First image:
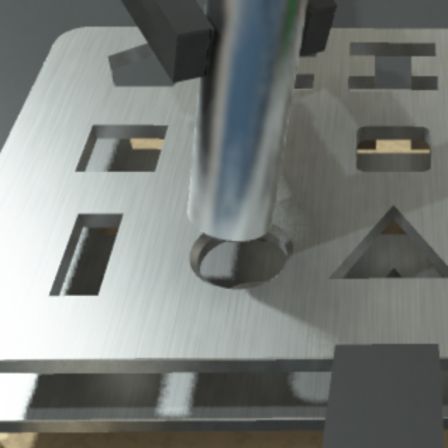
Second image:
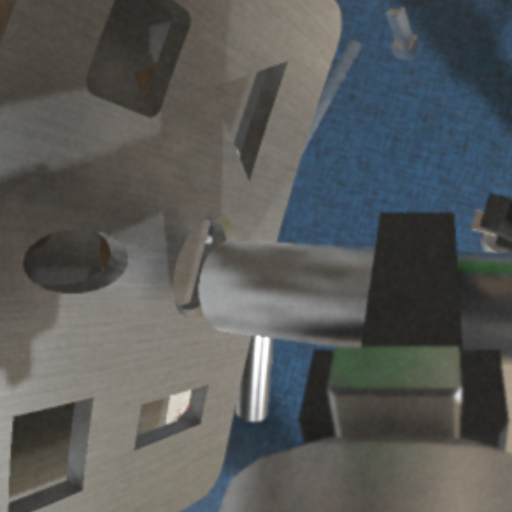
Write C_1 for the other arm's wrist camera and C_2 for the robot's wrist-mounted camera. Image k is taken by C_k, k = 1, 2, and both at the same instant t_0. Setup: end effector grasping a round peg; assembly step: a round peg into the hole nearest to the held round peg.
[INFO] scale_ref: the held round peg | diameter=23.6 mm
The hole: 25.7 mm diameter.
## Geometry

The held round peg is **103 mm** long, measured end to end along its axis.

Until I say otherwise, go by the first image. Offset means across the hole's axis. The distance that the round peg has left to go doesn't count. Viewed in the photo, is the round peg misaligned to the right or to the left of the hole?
Left

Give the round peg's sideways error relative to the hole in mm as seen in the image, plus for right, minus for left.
-1.6 mm

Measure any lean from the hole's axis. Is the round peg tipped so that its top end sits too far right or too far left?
right

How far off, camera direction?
4.0 mm too far from the camera.

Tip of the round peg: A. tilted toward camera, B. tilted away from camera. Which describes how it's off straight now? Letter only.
A
